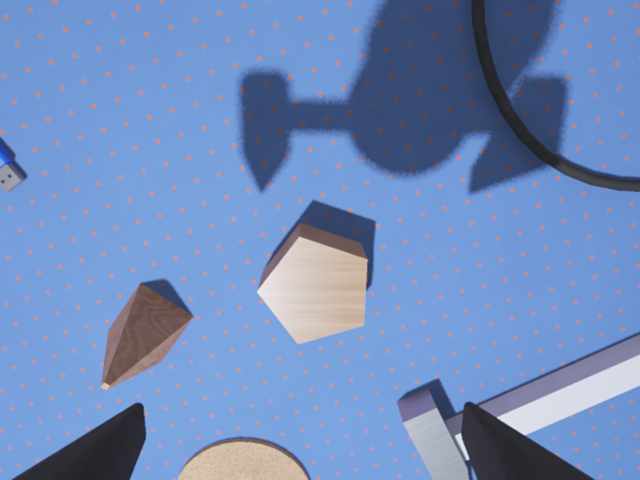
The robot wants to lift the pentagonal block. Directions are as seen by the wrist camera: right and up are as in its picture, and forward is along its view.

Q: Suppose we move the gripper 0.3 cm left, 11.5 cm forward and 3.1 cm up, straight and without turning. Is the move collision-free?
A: Yes
